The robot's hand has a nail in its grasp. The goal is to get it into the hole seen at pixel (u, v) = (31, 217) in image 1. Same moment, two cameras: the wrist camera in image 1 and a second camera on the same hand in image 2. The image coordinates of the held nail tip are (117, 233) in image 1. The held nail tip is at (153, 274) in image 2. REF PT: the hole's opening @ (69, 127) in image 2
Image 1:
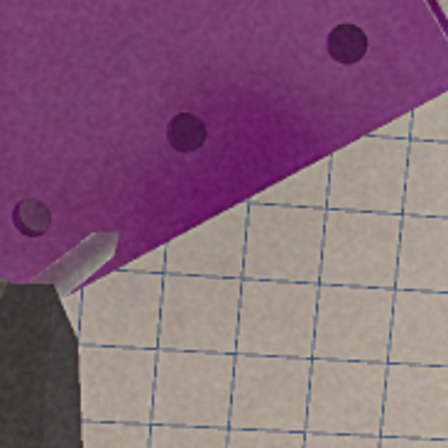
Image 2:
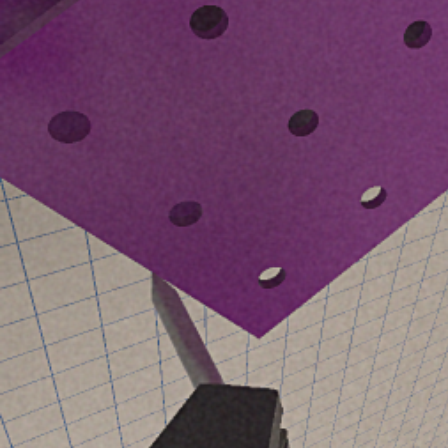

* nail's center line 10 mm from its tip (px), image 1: (86, 257)
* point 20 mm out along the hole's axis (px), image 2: (105, 207)
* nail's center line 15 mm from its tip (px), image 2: (184, 336)
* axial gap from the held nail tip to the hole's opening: 1.69 cm
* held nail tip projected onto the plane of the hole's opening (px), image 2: (123, 209)
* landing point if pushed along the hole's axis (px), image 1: (154, 196)
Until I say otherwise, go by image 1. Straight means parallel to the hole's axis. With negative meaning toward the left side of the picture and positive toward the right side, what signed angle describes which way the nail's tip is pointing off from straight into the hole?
+3°
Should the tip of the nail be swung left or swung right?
It should be swung left.
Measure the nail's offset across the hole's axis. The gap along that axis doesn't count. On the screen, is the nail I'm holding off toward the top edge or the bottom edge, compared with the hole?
top
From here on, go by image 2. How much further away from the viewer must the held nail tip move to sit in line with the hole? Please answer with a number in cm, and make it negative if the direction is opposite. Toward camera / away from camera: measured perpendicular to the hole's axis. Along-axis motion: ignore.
-1.79
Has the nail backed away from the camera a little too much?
Yes
